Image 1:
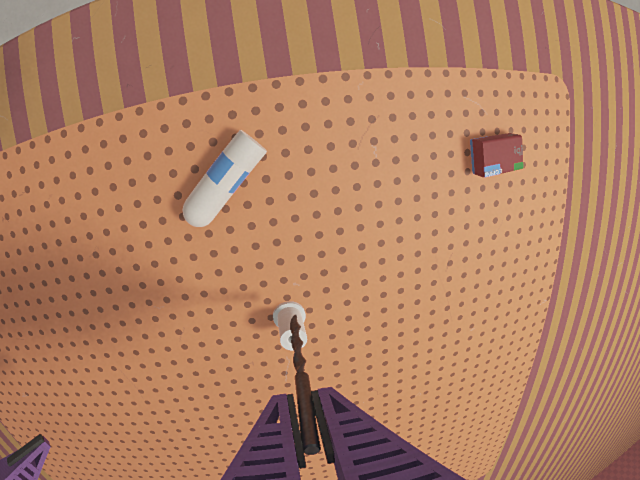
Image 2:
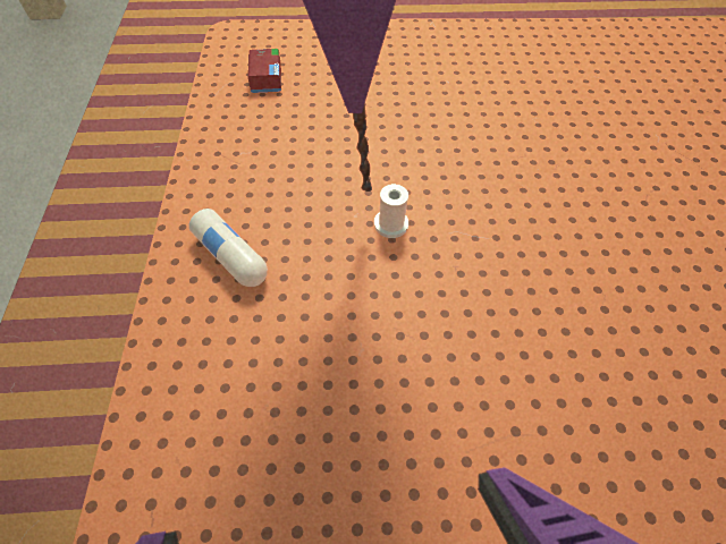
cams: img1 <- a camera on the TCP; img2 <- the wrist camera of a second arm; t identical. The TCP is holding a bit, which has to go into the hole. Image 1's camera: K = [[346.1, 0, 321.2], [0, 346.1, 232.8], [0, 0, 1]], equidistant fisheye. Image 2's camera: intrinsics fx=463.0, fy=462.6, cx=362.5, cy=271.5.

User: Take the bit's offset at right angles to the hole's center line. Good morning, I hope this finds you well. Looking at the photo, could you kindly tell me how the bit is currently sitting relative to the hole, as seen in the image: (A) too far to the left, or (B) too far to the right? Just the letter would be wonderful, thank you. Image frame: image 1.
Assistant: B

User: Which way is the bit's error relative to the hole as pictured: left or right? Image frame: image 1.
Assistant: Right

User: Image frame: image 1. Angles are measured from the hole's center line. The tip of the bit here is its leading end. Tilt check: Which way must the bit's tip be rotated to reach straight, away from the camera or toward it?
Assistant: The tip must be rotated 5° toward the camera.

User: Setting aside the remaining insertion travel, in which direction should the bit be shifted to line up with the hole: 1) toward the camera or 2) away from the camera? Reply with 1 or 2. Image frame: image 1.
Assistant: 2

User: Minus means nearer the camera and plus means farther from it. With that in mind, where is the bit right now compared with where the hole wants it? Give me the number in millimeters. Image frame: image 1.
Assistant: -12.5 mm

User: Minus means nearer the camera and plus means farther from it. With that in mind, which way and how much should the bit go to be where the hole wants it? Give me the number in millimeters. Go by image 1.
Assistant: +12.5 mm

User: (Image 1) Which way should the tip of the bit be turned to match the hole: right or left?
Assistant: Left

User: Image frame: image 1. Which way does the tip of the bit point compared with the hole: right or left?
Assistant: Right

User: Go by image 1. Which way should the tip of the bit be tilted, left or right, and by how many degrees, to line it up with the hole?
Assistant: Left, 3 degrees
